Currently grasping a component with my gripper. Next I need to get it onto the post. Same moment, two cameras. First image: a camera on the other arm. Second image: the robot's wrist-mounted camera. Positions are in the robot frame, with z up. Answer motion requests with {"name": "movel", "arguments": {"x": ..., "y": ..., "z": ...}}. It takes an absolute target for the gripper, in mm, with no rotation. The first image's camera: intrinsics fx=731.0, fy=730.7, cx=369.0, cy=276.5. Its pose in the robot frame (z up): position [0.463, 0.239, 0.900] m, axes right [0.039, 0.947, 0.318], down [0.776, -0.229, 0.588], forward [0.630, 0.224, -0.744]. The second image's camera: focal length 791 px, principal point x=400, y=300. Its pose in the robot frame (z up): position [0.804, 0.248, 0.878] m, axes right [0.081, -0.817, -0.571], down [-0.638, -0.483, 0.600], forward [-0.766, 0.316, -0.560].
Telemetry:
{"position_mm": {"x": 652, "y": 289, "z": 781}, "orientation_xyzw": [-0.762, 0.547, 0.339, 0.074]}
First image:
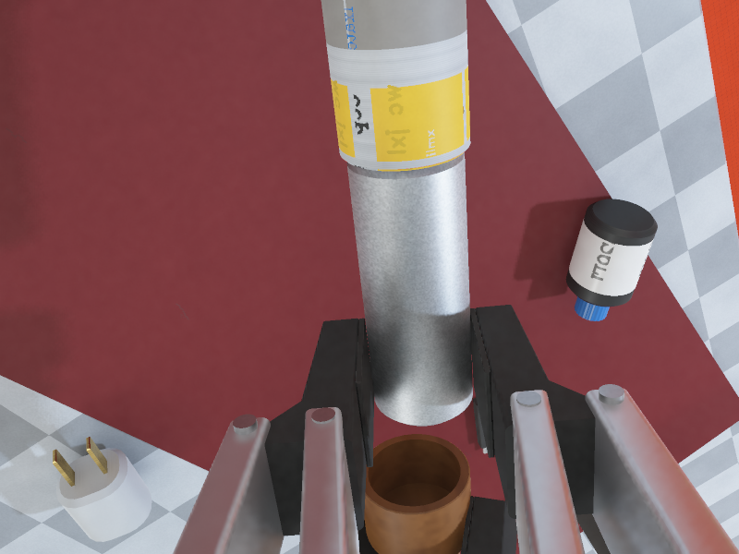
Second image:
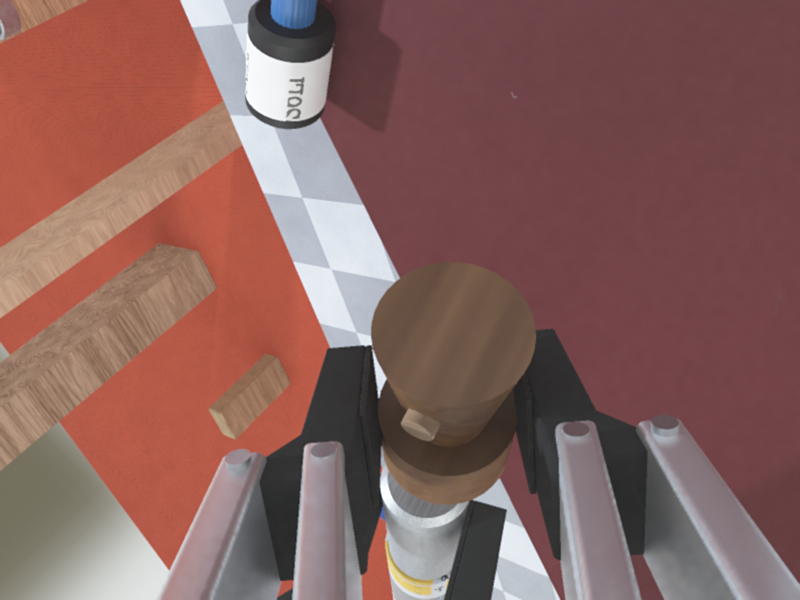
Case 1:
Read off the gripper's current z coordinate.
781 mm
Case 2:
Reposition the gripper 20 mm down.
{"name": "movel", "arguments": {"x": 652, "y": 289, "z": 761}}
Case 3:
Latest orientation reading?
[-0.762, 0.547, 0.339, 0.074]
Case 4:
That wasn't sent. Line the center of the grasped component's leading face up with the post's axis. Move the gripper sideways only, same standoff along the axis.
{"name": "movel", "arguments": {"x": 651, "y": 292, "z": 784}}
